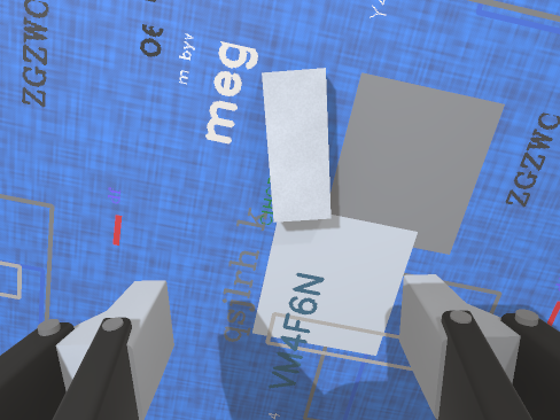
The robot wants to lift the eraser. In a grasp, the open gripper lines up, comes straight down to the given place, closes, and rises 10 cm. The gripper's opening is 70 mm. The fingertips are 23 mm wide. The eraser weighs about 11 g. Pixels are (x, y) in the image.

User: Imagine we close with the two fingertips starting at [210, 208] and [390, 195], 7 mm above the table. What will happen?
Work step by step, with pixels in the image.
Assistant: Way in: clear.
The fingers overlap it by 5 mm from their tips.
Width at the pads: 21 mm
Once gripped, the pads press on it head-on.
Weight: about 11 g
Center of mass: [297, 146], 20 mm horizontally from the middle of where it's gripped
The pads can hold that.
Answer: It's held firmly, and lifts cleanly.
